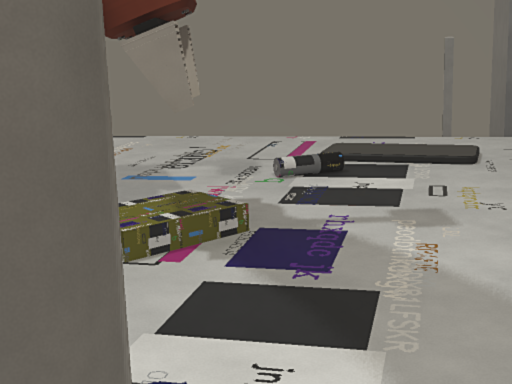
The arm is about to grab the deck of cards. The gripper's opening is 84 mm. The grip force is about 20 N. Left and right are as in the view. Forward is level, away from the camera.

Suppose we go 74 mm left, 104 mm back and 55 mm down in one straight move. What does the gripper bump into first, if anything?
Nothing
